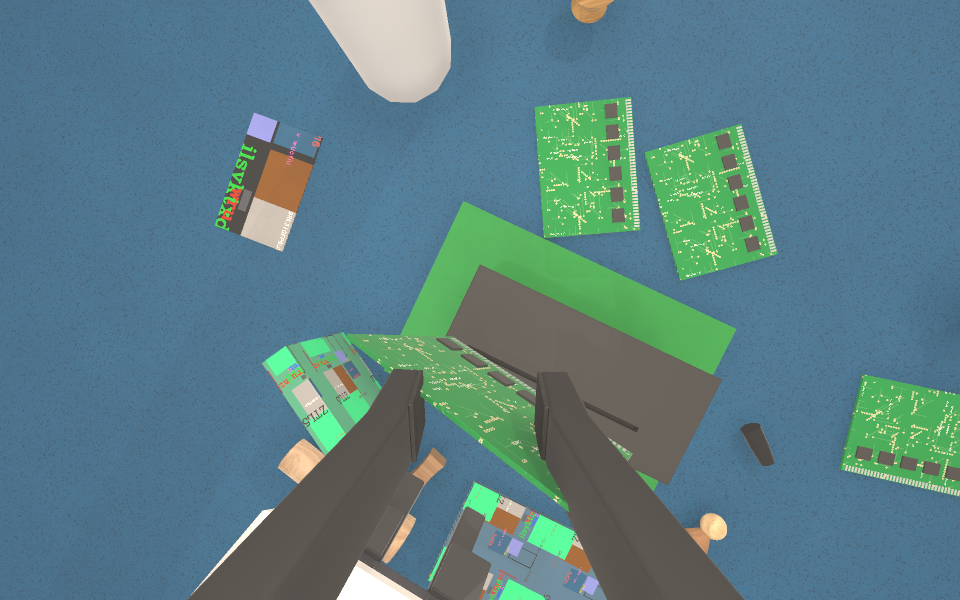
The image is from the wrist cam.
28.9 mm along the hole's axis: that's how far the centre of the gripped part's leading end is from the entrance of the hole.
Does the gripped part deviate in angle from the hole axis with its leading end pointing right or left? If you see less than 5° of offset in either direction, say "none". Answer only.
right

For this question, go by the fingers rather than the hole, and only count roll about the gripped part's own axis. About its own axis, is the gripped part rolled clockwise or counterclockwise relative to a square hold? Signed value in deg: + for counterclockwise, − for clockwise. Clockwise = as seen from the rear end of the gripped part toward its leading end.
-27.7

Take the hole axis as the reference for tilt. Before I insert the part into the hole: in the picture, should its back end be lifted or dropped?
Dropped

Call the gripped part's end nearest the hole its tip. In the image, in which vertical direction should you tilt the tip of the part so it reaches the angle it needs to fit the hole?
Up

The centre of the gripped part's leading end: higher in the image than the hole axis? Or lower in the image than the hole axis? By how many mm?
higher, 6 mm

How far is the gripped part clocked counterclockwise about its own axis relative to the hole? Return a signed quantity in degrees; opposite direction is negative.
-1.1
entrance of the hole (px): (551, 388)
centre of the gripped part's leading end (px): (531, 389)
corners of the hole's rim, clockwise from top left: (471, 345), (636, 426), (634, 431), (468, 350)
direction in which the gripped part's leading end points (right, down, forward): [0.49, 0.09, 0.86]
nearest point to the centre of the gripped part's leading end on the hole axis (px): (558, 403)
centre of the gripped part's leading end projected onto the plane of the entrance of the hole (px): (528, 375)
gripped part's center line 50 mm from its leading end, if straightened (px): (539, 428)
